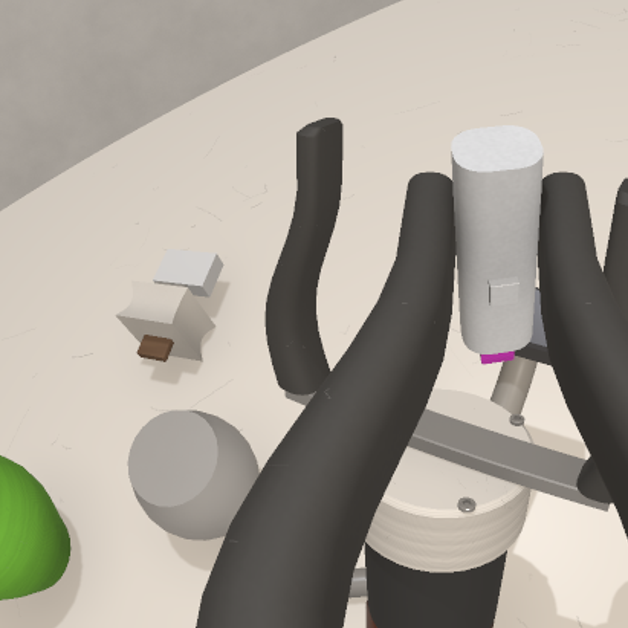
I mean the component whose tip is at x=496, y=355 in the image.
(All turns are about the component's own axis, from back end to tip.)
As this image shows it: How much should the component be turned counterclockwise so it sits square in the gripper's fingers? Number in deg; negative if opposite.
-11
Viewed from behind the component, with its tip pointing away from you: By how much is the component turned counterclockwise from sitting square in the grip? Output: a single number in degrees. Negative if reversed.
+11
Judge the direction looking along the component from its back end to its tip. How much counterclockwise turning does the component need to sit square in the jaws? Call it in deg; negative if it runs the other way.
-11
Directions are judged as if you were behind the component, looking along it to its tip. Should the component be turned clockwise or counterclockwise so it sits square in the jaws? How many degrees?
11 degrees clockwise
